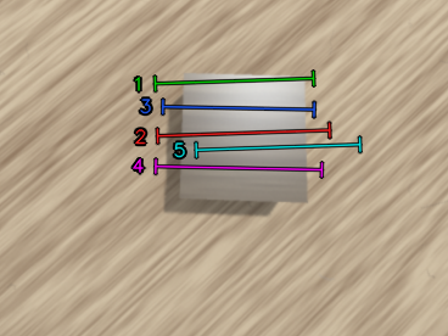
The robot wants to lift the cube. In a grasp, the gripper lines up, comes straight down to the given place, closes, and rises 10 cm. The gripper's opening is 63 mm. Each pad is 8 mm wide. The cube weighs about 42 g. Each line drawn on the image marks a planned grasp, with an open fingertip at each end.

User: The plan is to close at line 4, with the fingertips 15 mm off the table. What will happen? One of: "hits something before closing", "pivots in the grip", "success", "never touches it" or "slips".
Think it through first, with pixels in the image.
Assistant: Open fingertips: [155, 166] and [321, 169]
Way in: clear.
The fingers overlap it by 26 mm from their tips.
Width at the pads: 40 mm
Once gripped, the pads press on it head-on.
Weight: about 42 g
Center of mass: [237, 139], 11 mm horizontally from the middle of where it's gripped
The pads can hold that.
Answer: success
